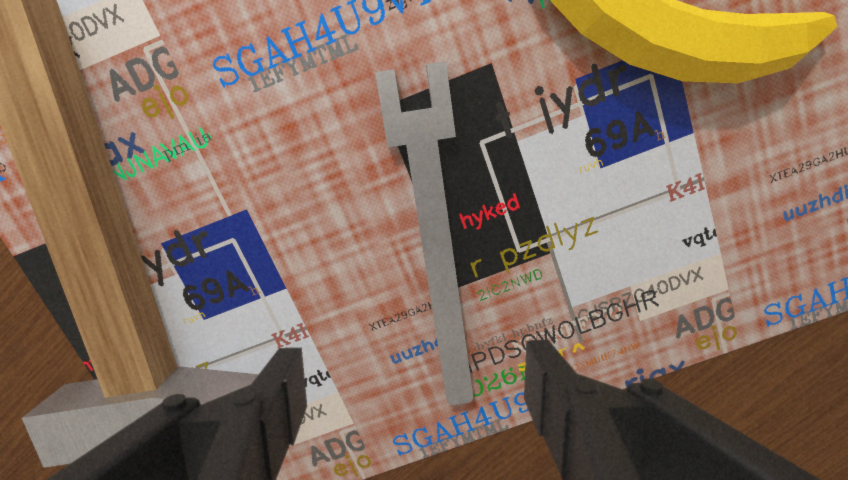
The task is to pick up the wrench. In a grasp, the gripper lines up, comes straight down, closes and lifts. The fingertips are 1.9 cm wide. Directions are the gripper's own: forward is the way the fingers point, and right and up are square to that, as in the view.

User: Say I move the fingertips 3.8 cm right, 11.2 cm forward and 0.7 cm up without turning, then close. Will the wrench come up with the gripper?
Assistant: No.

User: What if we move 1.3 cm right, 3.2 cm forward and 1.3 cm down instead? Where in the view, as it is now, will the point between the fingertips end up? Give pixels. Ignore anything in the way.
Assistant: (452, 357)

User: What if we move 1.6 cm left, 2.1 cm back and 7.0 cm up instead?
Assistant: (331, 126)

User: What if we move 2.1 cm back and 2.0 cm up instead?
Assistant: (414, 345)
